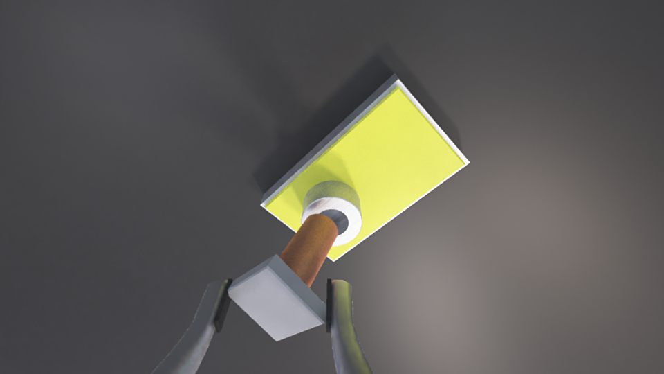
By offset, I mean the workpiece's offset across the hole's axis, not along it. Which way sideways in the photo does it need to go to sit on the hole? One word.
right
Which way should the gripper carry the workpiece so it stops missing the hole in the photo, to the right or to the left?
It should carry it to the right.
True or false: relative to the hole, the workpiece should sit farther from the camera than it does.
True
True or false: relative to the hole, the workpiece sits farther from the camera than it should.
False
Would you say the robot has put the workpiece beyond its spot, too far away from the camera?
No
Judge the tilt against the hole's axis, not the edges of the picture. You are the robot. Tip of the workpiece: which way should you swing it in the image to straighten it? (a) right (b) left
b
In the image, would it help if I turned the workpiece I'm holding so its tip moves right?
No
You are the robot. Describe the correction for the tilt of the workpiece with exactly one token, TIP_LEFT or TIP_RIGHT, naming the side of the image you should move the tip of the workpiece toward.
TIP_LEFT
